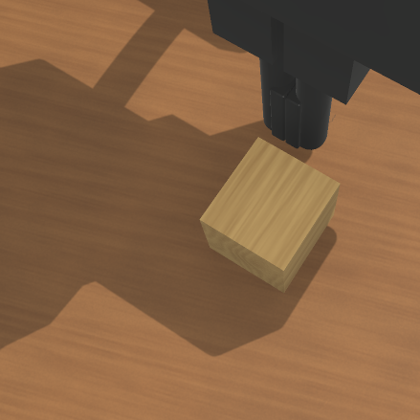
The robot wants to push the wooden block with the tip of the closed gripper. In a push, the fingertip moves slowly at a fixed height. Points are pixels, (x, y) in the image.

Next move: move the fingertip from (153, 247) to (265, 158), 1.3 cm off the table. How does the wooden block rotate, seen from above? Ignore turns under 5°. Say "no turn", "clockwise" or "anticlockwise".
clockwise
